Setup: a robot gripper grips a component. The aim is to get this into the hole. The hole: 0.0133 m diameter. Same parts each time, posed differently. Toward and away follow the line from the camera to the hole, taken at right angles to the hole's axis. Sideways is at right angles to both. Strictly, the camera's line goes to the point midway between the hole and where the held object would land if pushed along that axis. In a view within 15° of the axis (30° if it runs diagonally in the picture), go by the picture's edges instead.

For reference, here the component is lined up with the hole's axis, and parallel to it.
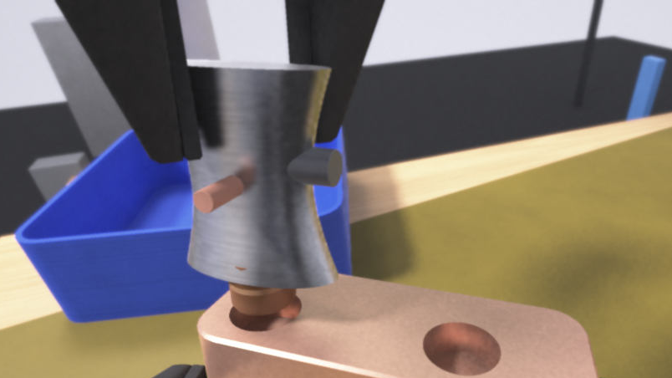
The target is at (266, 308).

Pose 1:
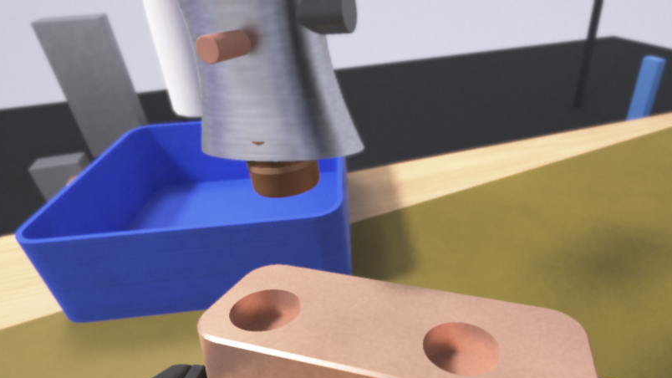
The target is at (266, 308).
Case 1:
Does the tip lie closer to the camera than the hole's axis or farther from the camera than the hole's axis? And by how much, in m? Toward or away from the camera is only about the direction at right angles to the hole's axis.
0.002 m farther

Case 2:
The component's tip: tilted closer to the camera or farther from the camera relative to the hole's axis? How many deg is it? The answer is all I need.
3° farther

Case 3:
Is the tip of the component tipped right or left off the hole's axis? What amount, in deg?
7° right
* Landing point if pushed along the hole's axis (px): (297, 297)

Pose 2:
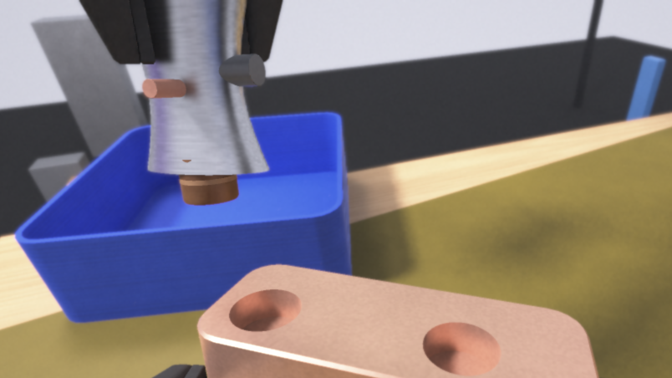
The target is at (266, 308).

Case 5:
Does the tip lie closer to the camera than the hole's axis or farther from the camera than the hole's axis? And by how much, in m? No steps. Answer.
0.026 m farther

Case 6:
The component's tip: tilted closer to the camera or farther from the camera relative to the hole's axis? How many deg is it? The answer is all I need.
7° closer

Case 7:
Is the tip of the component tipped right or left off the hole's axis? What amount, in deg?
0°
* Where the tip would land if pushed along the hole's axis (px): (220, 252)
